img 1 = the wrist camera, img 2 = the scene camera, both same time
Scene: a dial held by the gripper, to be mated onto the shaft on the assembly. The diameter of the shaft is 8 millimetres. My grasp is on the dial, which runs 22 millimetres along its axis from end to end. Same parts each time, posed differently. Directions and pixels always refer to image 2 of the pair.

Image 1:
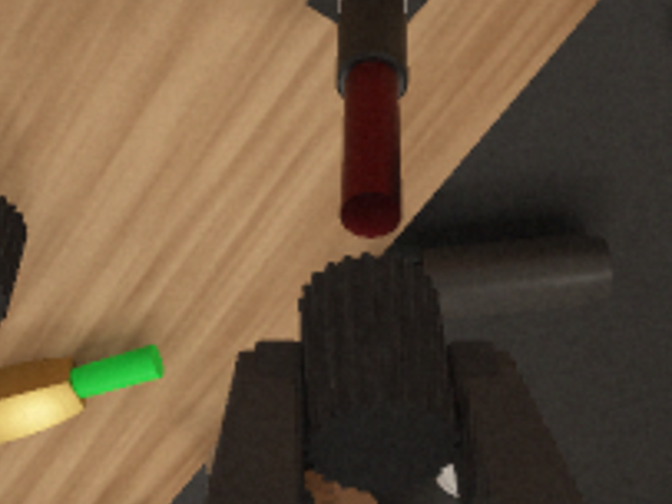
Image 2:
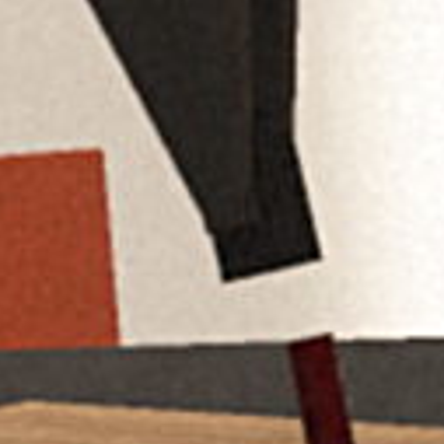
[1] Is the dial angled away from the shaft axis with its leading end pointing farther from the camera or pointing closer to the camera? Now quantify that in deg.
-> 4° farther
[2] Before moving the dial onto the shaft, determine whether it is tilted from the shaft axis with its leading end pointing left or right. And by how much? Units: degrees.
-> 2° right
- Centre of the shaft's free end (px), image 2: [309, 336]

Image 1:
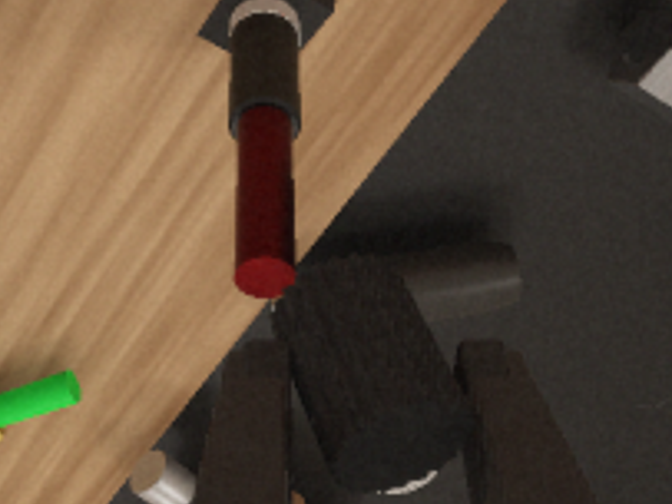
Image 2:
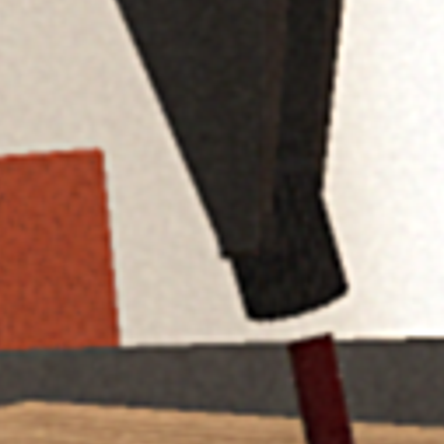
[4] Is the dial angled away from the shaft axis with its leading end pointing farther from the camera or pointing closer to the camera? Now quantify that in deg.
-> 17° farther
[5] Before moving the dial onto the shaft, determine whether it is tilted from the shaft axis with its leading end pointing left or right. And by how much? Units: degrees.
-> 5° right
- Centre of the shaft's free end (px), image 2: [309, 336]

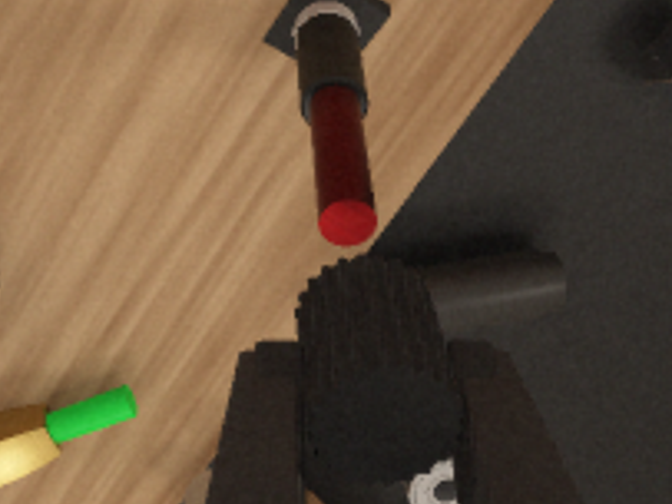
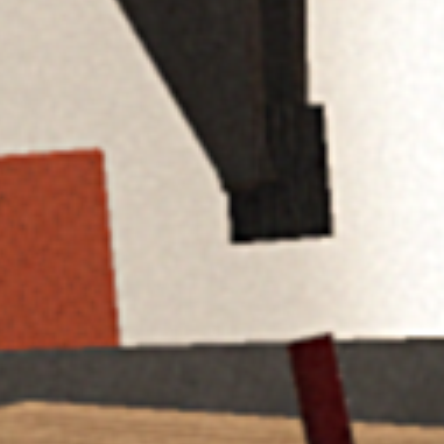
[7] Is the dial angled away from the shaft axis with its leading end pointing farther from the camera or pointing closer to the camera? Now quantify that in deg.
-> 3° farther
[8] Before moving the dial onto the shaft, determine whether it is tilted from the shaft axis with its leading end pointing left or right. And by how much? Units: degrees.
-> 7° left
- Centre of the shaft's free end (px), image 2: [309, 336]

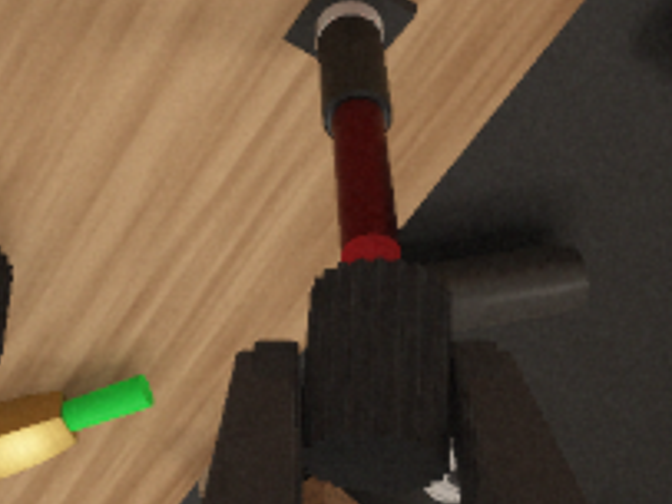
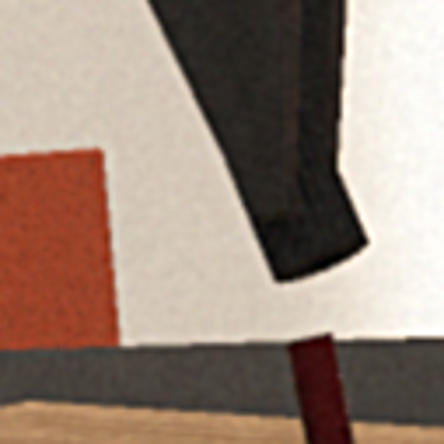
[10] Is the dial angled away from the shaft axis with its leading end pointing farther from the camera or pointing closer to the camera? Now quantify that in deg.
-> 9° closer
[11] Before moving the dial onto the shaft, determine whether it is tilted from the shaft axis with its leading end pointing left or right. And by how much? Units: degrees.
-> 11° right
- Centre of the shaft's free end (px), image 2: [309, 336]
